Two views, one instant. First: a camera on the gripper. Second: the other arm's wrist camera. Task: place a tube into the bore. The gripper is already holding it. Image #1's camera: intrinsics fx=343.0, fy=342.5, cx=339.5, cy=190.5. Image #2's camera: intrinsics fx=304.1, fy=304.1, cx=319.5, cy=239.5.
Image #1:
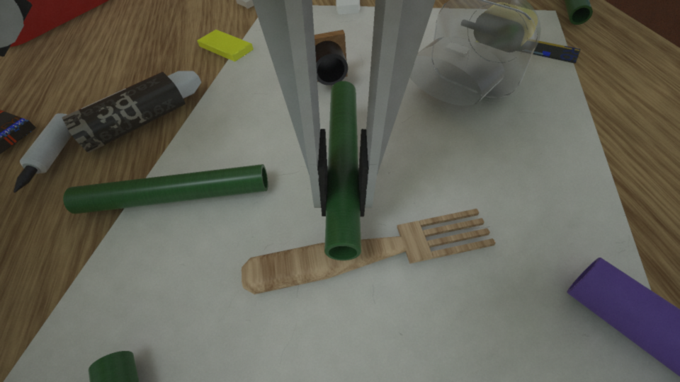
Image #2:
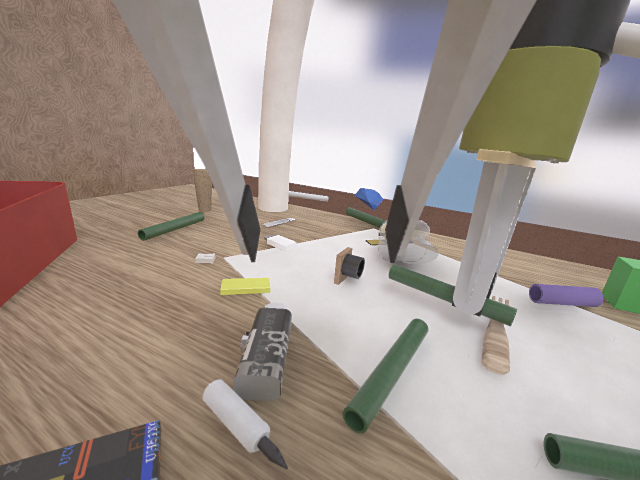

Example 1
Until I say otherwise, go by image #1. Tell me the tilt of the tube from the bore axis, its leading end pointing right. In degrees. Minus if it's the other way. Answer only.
12
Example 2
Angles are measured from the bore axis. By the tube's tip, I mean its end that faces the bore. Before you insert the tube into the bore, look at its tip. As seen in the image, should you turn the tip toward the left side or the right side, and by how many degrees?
The left side, 12 degrees
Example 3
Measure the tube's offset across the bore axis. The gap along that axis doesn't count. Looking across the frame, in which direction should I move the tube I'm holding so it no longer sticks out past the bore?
To the left.
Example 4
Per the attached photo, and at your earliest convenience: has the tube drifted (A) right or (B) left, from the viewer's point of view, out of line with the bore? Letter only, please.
A
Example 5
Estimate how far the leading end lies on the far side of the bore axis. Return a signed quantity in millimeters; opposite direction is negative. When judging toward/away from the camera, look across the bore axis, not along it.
-4.4
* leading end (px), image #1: (343,91)
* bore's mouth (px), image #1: (331,70)
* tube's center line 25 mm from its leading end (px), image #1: (343,122)
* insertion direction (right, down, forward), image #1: [-0.20, -0.77, 0.61]
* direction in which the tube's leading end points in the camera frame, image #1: [0.01, -0.79, 0.61]
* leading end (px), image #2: (392,271)
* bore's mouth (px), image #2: (360,268)
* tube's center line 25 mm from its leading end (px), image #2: (418,281)
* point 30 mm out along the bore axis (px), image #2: (391,277)
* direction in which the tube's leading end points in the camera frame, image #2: [-0.75, -0.28, 0.60]
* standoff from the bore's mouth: 29.9 mm
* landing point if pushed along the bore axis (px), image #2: (361,263)
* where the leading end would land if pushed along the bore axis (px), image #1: (332,62)
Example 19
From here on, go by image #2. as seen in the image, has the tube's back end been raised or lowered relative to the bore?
it's been lowered.
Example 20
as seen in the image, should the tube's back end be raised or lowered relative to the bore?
it should be raised.
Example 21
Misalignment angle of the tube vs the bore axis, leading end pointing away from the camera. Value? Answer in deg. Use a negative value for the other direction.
11
